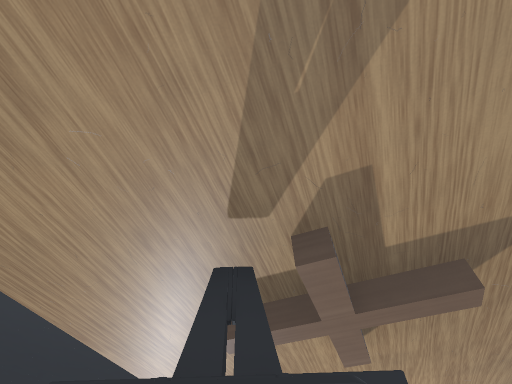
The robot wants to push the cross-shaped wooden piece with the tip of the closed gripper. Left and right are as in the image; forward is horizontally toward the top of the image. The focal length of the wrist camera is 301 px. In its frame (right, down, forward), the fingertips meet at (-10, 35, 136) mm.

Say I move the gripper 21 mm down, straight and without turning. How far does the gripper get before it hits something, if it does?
About 13 mm
